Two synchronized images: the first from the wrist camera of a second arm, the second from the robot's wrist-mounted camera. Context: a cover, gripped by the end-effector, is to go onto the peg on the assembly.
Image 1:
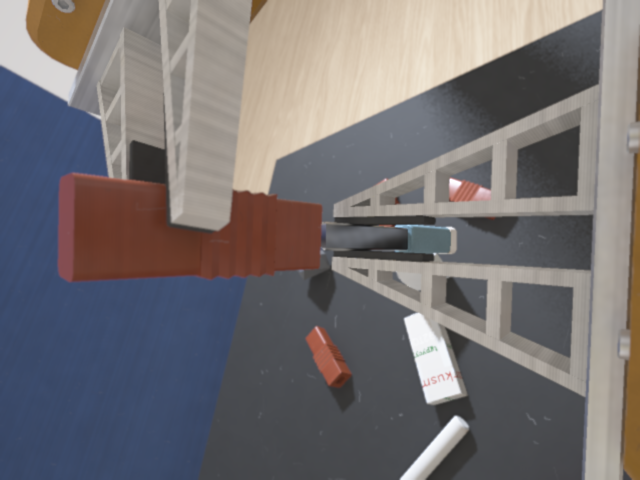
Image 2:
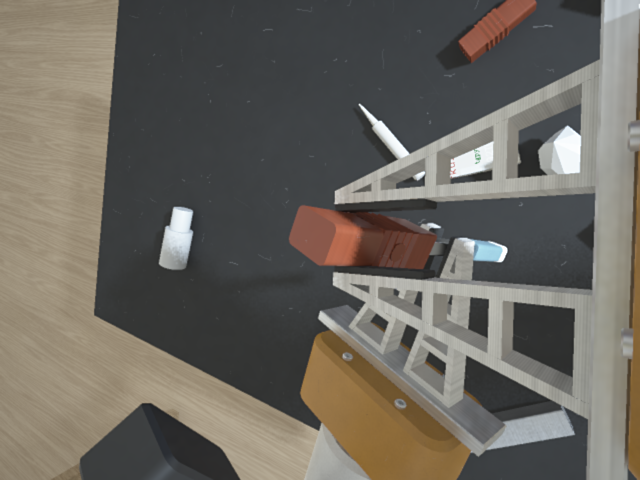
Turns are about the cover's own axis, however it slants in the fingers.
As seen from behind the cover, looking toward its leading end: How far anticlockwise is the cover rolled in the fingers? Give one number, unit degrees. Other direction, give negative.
-24
